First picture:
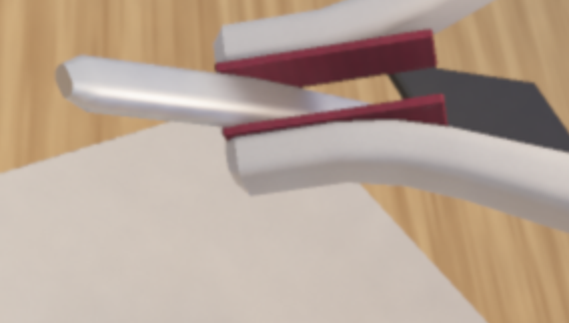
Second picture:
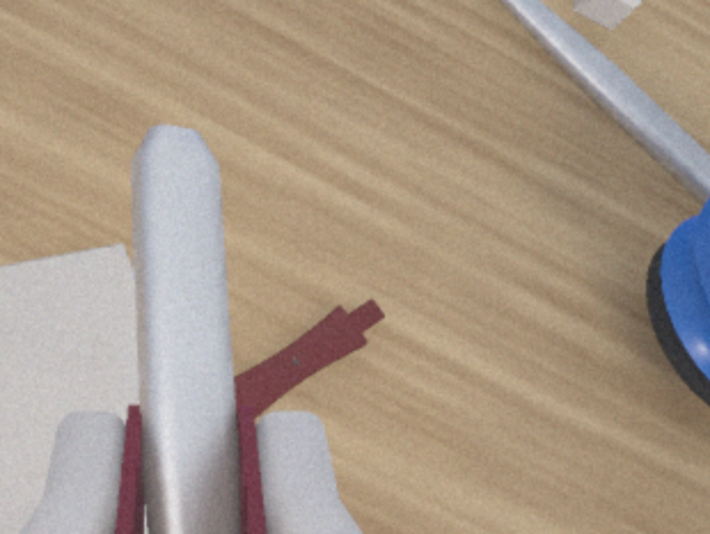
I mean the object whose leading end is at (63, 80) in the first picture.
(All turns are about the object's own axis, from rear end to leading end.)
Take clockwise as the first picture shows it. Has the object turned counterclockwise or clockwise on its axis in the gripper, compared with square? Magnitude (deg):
Counterclockwise, 24 degrees
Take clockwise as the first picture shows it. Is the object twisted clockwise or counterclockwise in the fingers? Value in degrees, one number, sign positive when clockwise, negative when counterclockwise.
-24
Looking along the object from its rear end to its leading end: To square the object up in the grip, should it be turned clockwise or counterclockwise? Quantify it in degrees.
Counterclockwise, 24 degrees
